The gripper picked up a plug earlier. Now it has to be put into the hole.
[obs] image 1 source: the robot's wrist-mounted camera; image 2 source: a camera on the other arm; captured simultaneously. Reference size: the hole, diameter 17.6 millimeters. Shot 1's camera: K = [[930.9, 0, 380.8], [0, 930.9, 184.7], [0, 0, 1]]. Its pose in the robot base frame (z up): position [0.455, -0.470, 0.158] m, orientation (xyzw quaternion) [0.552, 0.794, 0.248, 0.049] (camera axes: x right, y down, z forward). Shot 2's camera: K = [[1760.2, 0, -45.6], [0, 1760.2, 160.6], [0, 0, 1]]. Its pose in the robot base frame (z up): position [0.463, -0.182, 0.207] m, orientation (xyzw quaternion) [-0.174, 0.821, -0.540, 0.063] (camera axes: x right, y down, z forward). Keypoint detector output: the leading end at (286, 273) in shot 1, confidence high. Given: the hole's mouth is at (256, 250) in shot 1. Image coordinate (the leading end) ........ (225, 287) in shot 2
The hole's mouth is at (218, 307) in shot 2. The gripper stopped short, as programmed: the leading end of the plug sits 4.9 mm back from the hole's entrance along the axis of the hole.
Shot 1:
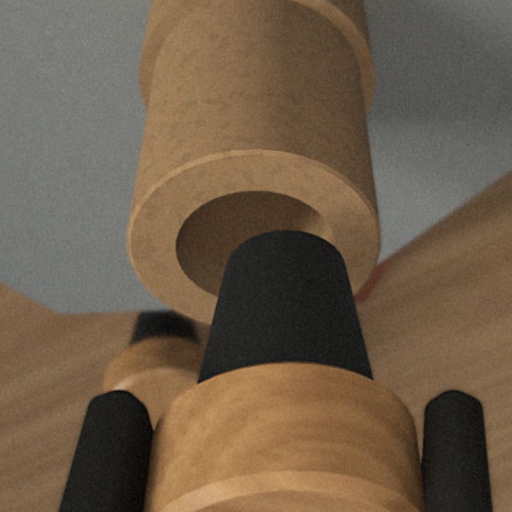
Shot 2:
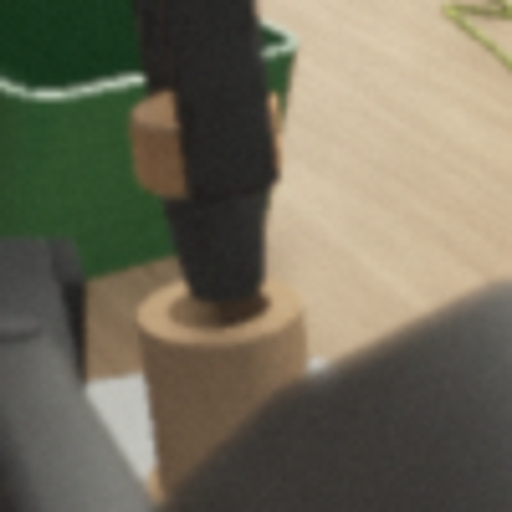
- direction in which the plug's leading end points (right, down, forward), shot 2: [0.17, 0.94, 0.31]
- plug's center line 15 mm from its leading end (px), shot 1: (286, 389)
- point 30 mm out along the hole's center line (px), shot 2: (198, 139)
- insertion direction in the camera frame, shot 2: [0.16, 0.93, 0.32]
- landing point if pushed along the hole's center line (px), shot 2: (229, 313)
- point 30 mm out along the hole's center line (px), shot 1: (252, 493)

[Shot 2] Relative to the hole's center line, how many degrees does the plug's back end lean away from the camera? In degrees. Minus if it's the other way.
1

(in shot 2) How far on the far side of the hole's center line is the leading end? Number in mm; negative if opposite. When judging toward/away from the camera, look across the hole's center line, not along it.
-3.1
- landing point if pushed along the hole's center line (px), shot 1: (285, 241)
